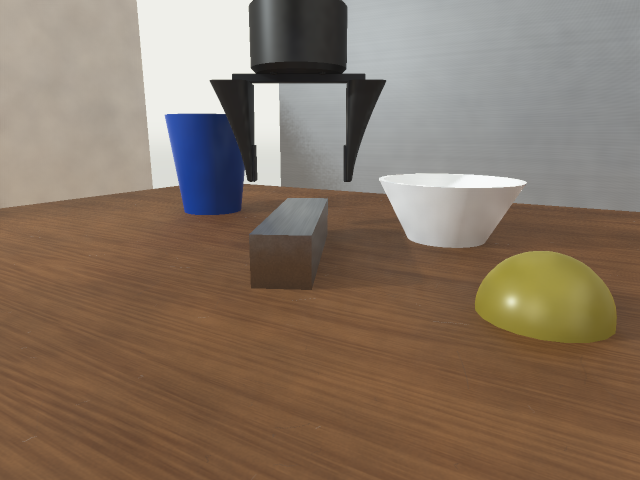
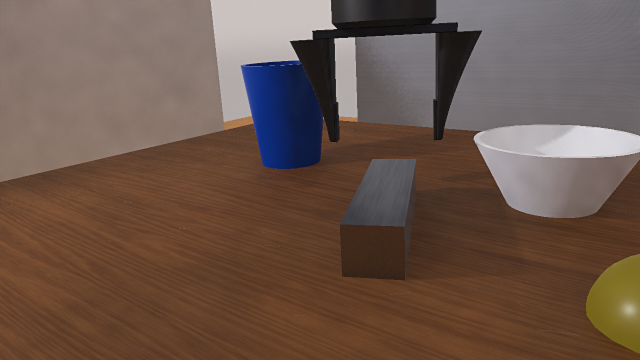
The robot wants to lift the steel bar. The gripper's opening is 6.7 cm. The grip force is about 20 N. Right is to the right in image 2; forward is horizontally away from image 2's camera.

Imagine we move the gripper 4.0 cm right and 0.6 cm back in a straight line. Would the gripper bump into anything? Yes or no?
Yes
